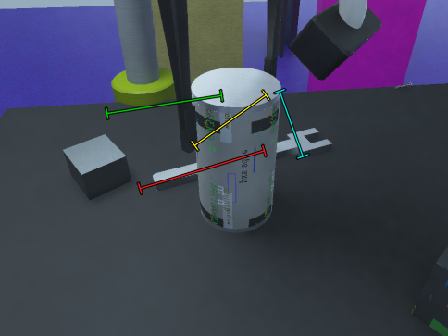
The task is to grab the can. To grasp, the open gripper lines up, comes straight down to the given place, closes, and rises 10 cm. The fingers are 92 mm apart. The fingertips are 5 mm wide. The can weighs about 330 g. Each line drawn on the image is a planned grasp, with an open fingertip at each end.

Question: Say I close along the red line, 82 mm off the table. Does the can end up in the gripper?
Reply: No.
